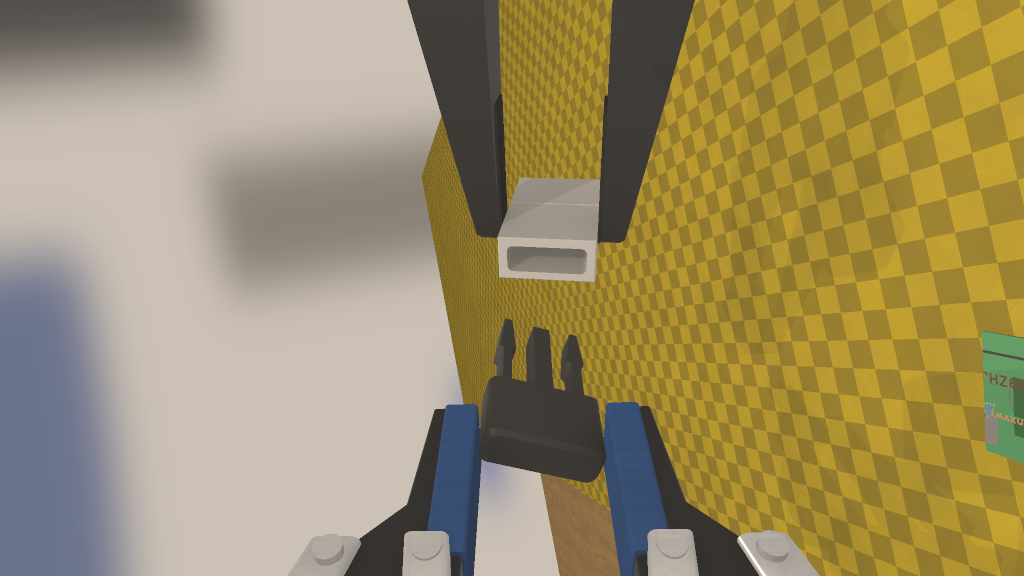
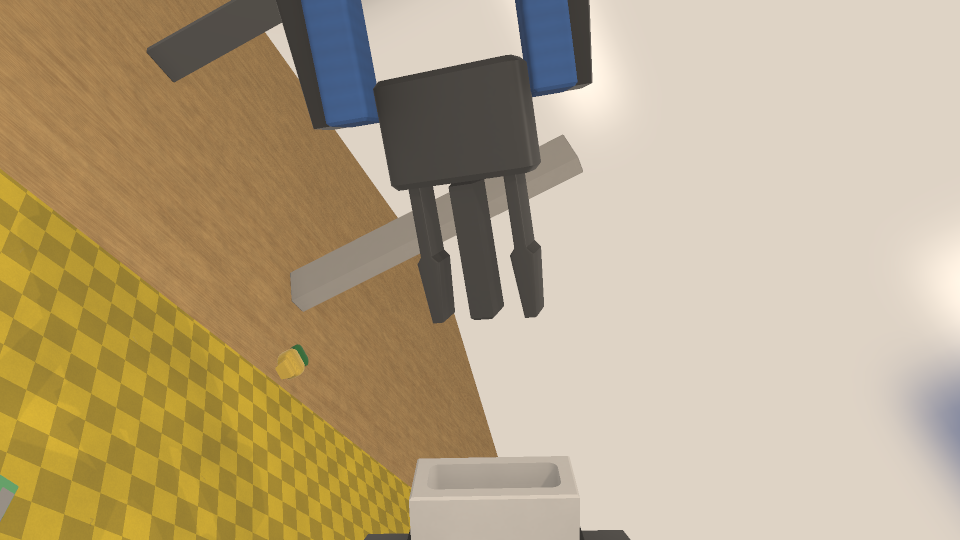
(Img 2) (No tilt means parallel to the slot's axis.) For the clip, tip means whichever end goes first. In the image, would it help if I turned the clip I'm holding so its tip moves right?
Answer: No

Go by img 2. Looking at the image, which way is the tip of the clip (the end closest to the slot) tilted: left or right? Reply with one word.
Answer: right

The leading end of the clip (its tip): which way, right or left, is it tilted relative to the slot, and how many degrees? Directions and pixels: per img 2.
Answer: Right, 8°

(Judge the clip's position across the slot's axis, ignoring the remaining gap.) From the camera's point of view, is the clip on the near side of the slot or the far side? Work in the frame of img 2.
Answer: The far side.

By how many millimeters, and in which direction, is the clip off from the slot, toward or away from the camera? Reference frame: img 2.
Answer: 8.2 mm away from the camera
